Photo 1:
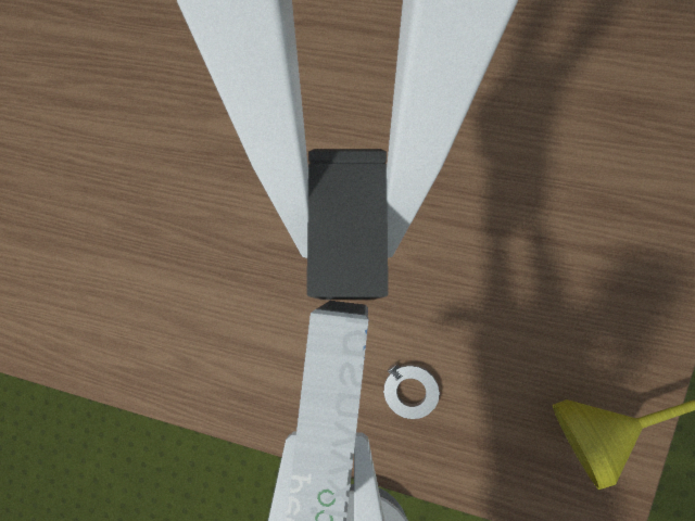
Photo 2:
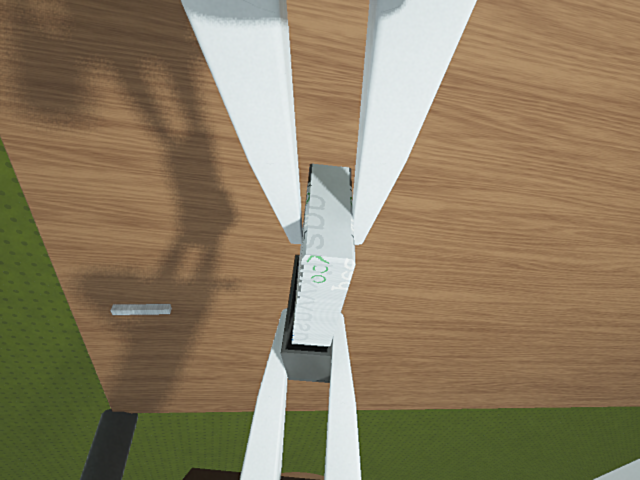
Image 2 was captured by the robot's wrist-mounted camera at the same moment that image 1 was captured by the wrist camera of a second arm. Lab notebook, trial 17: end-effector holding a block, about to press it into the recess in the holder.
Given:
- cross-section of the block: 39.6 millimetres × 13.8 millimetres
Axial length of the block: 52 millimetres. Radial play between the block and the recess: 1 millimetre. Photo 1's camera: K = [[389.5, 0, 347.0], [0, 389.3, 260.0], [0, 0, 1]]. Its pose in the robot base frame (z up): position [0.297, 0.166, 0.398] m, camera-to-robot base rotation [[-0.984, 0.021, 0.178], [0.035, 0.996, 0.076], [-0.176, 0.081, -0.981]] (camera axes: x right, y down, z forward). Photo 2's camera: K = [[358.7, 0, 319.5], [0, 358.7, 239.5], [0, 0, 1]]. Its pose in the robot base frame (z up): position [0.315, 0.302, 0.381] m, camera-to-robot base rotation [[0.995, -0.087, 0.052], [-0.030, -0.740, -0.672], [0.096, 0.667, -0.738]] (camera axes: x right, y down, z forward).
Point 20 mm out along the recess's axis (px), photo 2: [309, 275]

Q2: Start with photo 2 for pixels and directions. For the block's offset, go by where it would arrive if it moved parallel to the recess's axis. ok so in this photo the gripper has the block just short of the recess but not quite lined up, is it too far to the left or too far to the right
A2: too far to the right

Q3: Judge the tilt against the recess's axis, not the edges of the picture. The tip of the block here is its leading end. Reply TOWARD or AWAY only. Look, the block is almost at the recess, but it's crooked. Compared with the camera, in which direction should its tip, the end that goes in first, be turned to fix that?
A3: AWAY

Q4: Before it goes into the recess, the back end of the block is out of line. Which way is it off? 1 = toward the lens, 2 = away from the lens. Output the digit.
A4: 2

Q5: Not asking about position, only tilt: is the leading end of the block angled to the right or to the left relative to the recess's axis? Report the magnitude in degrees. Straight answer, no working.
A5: 7.1° left

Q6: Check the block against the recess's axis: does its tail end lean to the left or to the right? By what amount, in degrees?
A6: 7.1° right

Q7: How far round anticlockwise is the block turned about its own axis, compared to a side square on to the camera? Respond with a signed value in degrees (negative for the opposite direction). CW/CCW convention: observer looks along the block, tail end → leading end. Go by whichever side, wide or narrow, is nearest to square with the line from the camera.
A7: 6.4
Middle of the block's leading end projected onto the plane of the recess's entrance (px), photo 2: [313, 301]
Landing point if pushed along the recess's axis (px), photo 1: [344, 298]
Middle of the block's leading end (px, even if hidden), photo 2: [313, 298]
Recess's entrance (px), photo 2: [311, 300]
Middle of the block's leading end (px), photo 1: [344, 306]
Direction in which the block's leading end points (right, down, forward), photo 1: [0.11, -0.99, 0.04]
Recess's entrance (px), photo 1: [347, 298]

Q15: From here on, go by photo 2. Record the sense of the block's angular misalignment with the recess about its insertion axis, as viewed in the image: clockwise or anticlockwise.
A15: anticlockwise
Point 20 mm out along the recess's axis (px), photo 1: [347, 369]
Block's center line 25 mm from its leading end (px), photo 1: [334, 393]
